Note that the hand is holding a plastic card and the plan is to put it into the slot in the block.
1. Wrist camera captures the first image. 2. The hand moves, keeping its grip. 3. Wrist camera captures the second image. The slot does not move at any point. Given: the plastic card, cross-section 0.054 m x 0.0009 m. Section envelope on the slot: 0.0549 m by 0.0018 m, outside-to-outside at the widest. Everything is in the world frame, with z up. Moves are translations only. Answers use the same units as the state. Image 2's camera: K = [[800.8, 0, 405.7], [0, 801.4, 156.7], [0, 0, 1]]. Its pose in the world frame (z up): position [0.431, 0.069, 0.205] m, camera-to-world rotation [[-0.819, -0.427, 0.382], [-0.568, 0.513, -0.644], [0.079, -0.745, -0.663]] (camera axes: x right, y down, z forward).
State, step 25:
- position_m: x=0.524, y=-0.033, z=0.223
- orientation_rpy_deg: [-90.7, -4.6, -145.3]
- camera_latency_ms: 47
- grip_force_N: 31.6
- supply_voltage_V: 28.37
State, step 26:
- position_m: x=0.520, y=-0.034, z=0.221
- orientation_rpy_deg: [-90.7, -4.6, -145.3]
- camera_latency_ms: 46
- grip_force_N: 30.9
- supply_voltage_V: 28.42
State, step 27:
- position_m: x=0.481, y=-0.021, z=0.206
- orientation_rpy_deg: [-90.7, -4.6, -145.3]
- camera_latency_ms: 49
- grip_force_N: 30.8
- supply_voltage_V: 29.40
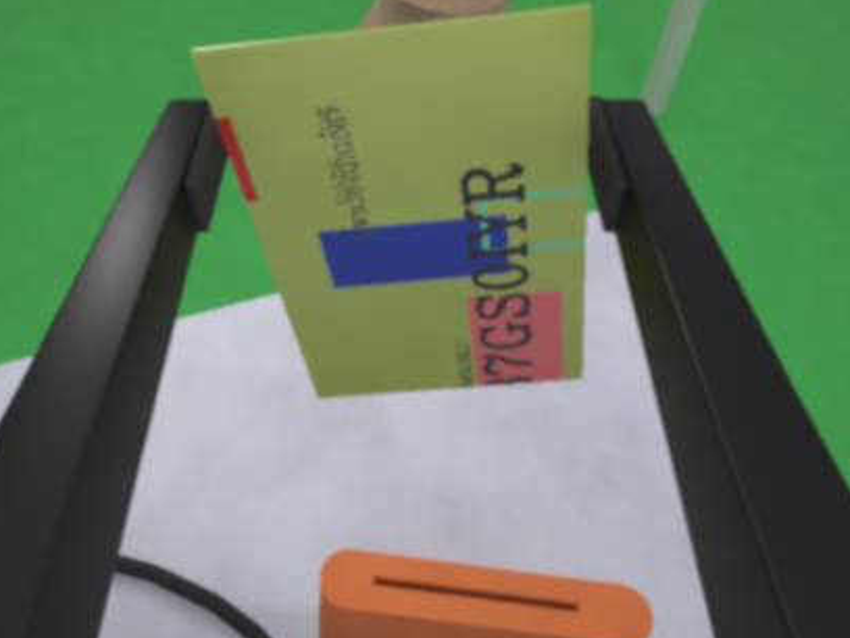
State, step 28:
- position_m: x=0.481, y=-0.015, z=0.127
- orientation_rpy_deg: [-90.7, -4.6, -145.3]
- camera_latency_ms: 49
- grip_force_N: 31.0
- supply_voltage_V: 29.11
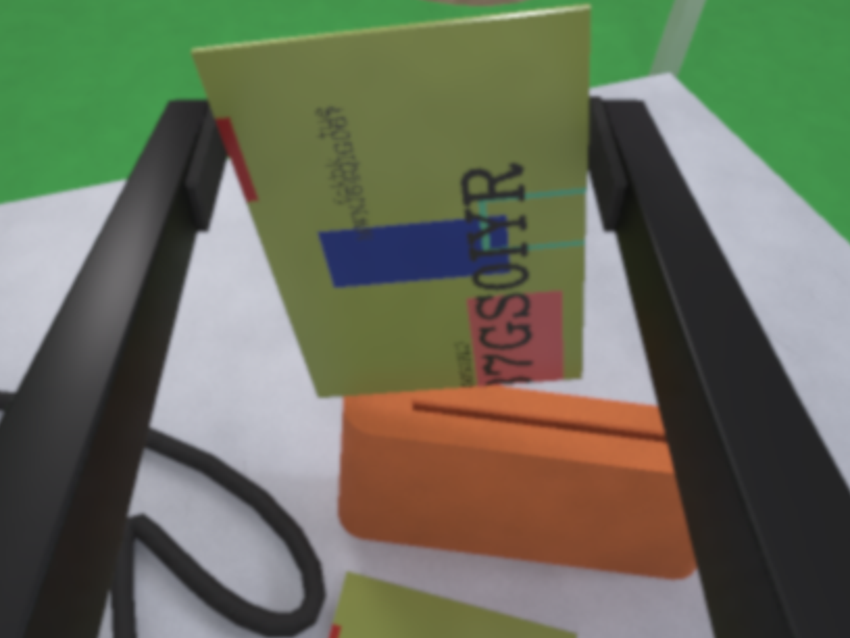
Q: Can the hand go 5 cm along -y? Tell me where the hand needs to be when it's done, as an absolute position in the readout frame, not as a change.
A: x=0.481, y=-0.065, z=0.127
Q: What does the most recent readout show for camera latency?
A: 49 ms
